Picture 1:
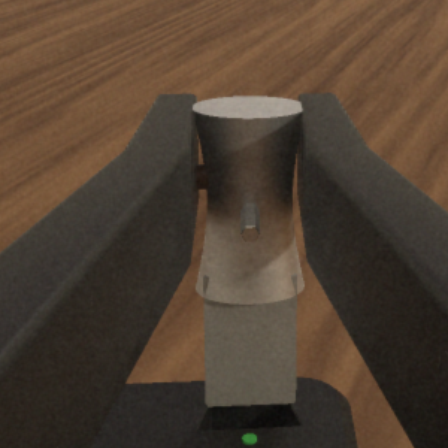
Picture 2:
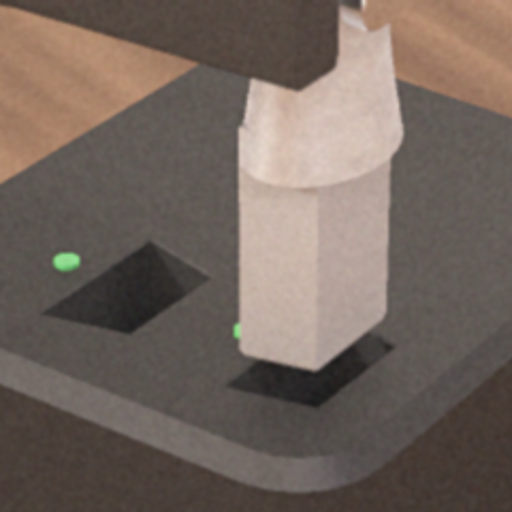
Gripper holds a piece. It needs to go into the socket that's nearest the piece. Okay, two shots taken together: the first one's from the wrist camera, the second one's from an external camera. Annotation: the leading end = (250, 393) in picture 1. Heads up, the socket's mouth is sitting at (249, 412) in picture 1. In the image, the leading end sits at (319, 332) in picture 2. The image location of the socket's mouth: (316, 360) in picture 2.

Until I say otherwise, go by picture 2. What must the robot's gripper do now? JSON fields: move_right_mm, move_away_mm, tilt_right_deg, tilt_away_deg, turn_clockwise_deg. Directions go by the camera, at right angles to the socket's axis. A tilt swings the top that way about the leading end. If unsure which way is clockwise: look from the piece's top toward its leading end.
{"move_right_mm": -0.1, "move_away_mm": 0.4, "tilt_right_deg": 0, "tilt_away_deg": 0, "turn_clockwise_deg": 0}
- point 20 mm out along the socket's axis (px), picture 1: (248, 286)
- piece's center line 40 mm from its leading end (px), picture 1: (249, 128)
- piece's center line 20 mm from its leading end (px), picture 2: (322, 106)
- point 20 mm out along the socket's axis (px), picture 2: (319, 137)
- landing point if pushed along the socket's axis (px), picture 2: (318, 362)
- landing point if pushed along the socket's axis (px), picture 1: (251, 411)

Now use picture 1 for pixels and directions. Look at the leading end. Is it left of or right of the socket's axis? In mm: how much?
right, 0.3 mm
